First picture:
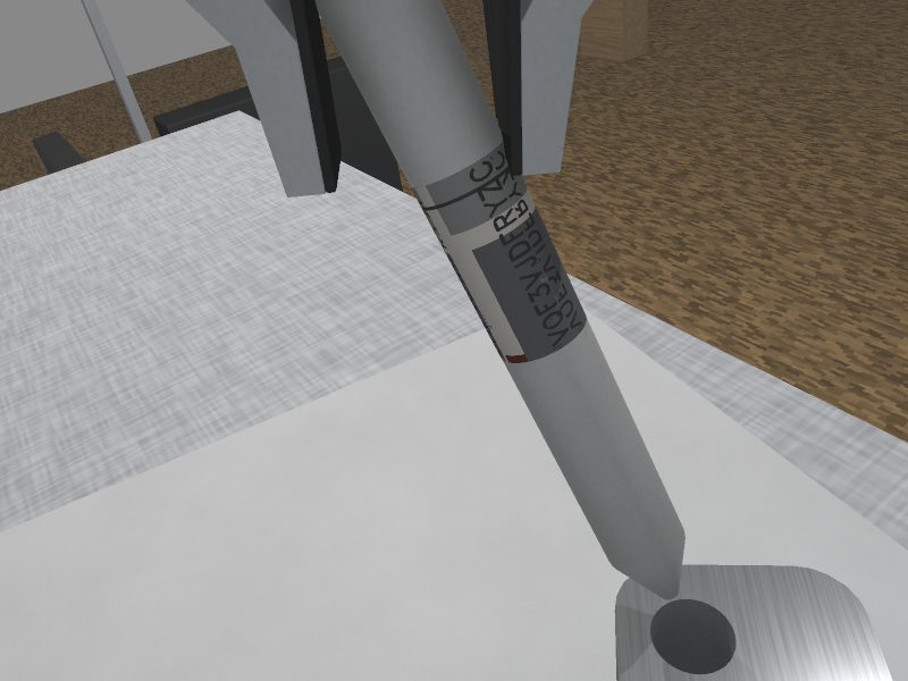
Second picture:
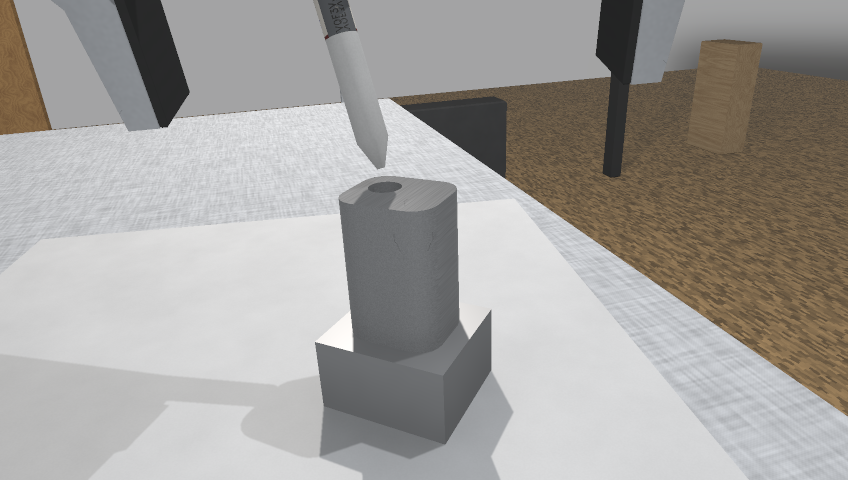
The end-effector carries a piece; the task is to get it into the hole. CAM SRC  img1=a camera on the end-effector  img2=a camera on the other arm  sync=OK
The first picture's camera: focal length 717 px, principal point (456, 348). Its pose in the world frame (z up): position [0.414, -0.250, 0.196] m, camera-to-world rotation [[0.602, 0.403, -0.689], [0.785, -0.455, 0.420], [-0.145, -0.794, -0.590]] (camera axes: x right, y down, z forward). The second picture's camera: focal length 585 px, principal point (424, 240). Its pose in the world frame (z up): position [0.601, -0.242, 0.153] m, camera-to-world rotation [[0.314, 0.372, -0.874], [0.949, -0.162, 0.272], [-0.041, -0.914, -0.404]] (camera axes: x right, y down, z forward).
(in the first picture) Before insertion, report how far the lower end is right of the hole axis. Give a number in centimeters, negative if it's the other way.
-0.44
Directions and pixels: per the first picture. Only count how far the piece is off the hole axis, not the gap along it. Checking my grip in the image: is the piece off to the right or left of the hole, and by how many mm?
Left, 4.4 mm
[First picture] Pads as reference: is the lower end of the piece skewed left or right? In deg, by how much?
22.1° right
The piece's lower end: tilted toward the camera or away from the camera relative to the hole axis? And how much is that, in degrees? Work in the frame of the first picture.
4.2° toward
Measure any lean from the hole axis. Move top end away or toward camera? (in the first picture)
toward
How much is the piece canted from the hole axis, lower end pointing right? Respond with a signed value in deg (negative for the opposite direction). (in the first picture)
20.6
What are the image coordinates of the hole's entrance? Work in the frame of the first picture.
(692, 635)
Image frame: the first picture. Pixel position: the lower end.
(669, 591)
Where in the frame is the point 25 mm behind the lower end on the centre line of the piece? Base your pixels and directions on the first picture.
(618, 489)
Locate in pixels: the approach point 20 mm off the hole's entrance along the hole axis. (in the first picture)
(698, 565)
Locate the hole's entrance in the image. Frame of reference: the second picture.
(385, 187)
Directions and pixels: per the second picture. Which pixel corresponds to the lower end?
(381, 168)
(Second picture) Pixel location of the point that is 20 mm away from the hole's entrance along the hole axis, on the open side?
(381, 140)
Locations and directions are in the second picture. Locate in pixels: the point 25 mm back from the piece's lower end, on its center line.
(363, 110)
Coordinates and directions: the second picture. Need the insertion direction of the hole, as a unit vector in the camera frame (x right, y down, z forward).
[0.04, 0.91, 0.40]
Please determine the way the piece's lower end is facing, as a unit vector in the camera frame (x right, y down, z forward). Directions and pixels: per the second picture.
[0.28, 0.95, 0.13]
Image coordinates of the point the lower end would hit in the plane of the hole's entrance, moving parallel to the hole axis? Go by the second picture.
(382, 183)
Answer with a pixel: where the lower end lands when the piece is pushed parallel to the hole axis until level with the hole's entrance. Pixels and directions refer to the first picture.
(668, 613)
